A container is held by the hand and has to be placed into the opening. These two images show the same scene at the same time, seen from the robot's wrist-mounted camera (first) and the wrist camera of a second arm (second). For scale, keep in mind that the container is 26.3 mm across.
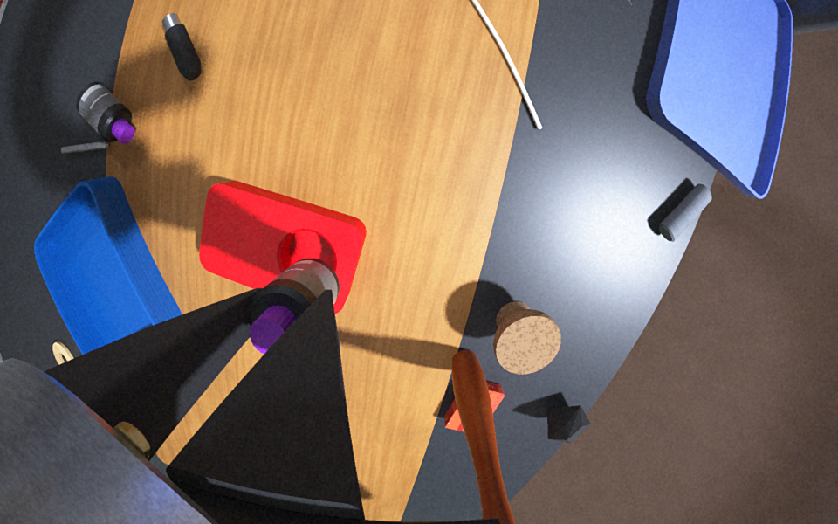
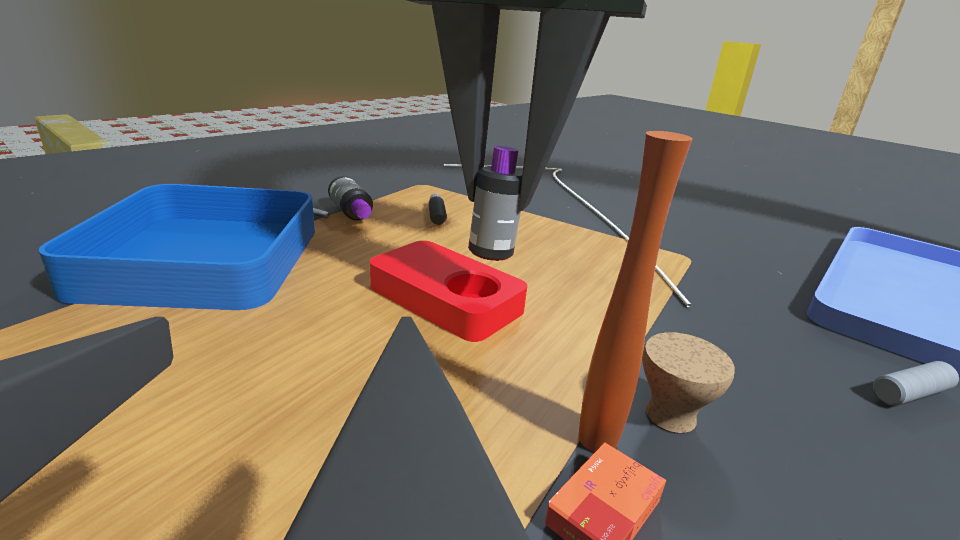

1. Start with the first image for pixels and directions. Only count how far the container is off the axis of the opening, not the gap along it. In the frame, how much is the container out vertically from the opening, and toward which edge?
4.2 mm, toward the bottom edge

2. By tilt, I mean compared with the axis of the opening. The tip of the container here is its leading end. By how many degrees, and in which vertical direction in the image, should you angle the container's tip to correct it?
5.1° up

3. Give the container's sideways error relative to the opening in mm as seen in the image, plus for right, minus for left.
+10.8 mm

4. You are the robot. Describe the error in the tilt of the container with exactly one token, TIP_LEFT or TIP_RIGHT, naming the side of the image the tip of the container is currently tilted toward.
TIP_LEFT
